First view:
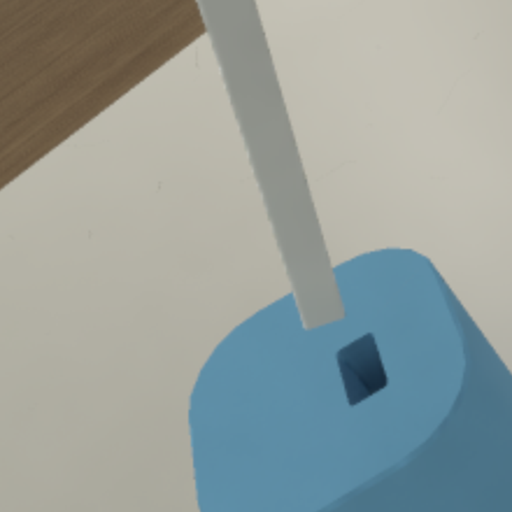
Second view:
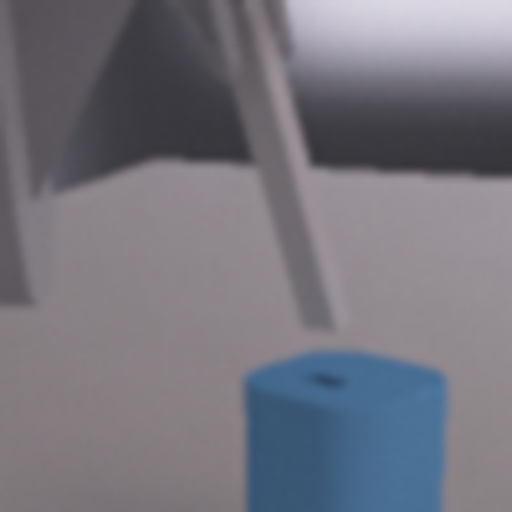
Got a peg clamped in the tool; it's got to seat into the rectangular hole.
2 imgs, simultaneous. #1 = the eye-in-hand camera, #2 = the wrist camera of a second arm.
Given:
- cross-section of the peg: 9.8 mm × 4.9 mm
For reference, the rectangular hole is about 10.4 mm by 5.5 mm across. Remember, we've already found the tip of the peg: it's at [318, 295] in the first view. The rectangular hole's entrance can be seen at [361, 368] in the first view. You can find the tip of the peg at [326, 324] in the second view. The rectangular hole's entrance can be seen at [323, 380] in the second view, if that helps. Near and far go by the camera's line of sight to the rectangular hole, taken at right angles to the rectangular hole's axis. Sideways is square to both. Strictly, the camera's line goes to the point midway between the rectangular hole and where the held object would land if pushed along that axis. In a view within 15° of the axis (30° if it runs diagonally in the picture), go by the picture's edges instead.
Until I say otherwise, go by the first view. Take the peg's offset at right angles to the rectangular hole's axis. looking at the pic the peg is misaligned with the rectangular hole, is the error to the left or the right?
to the right
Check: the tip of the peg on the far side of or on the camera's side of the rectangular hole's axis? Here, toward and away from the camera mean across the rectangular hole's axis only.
far side
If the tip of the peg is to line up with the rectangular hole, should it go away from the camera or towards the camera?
towards
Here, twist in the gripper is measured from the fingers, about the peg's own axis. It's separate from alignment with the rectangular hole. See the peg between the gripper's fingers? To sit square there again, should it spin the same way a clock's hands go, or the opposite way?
It should spin the same way as a clock's hands, by 25°.
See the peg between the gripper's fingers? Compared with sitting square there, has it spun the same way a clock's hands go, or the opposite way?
It has spun the opposite way to a clock's hands, by 25°.
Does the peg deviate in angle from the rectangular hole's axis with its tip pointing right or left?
left
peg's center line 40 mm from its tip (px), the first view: [236, 29]
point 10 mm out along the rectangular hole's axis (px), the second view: [323, 334]
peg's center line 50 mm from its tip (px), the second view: [260, 88]
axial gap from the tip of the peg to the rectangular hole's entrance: 12.6 mm
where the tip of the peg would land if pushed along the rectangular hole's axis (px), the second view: [326, 383]
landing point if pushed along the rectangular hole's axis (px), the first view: [367, 353]
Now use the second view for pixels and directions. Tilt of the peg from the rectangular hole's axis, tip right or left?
right
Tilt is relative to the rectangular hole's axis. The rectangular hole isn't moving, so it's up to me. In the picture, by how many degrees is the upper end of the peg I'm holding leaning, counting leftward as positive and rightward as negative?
15°
